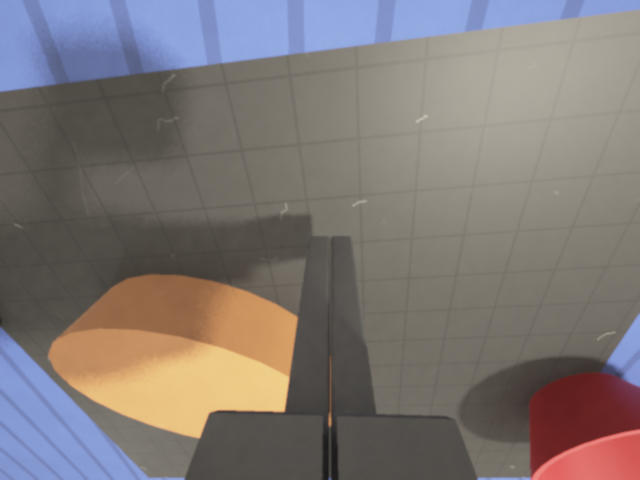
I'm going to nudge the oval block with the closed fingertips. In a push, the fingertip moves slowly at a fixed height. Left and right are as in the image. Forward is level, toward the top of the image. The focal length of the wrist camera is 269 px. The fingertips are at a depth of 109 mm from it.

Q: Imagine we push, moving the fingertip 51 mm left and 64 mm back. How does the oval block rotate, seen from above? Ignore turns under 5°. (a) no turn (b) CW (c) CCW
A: a
